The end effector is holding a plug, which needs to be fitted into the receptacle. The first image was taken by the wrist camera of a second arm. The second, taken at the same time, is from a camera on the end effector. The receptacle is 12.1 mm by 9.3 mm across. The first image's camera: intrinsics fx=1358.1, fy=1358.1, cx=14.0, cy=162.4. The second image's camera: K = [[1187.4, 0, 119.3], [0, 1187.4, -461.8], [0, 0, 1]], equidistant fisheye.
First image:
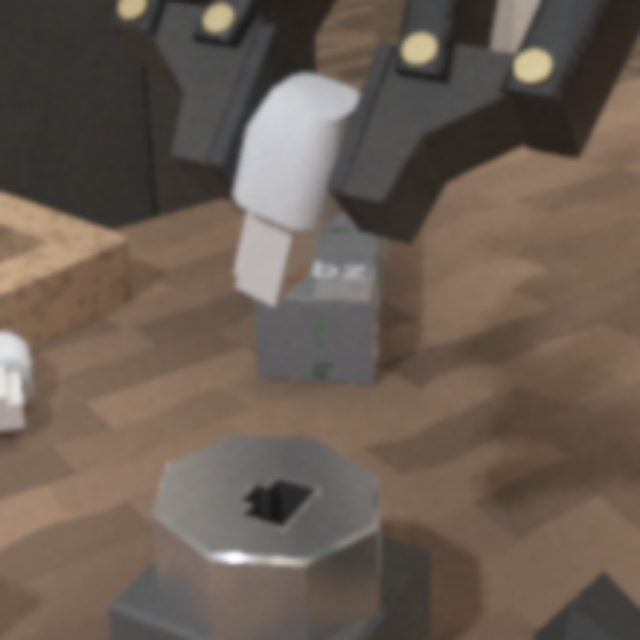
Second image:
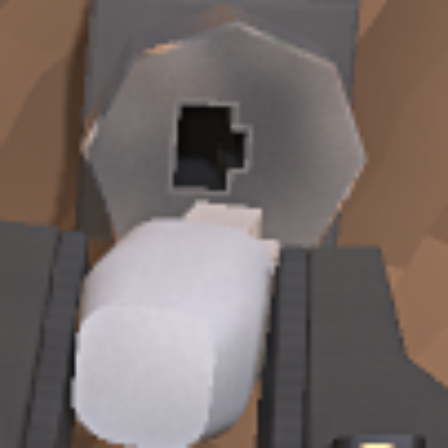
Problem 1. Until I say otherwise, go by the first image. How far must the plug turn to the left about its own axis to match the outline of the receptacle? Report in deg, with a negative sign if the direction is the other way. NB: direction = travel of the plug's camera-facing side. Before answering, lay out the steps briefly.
Across its tip, its midline runs from [247, 270] to [298, 294]
Matched to the receptacle, that would run from [247, 270] to [298, 294]
So it's rolled about 0°
=> 0
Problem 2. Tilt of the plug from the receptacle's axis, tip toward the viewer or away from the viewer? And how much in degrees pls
away, 9°
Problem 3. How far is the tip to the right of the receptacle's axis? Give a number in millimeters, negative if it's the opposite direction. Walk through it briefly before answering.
Tip at [272, 282], receptacle at [280, 502]
Gap along the axis ≈ 38.8 mm
Pushed straight in, it lands at [282, 499]
Its miss has a component of 2.5 px to the right
Scale that way ≈ 6.29 px/mm
Offset = 2.5 / 6.29 = 0.4 mm
=> 0.4
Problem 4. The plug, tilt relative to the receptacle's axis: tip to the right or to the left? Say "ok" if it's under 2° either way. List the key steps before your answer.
Tip at [272, 282]
30 mm back along its center line: [314, 109]
If it were straight, that would be at [264, 94]
The difference has a component of 48.6 px to the right
At about 7.12 px/mm, that's 48.6 / 7.12 = 6.8 mm
Its tail end leans asin(6.8 / 30) = 13° that way, so its tip points to the left
=> left
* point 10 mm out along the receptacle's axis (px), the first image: [277, 448]
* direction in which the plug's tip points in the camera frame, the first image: [-0.10, 0.86, 0.50]
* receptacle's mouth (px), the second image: [202, 147]
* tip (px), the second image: [224, 256]
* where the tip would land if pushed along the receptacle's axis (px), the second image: [202, 153]
